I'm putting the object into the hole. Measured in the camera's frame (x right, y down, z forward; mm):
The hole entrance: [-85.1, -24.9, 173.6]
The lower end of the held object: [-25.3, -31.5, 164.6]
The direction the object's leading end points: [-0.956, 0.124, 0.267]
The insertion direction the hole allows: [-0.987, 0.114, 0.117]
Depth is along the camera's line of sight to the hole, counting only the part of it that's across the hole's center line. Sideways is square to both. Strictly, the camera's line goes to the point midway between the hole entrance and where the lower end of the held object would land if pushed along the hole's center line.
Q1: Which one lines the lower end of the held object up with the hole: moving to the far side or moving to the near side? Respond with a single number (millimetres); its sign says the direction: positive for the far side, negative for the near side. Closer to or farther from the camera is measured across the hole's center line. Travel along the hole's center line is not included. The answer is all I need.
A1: +1.9

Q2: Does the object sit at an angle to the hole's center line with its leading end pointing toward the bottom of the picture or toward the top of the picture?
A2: Down

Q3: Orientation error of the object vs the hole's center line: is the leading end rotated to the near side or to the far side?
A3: Far side
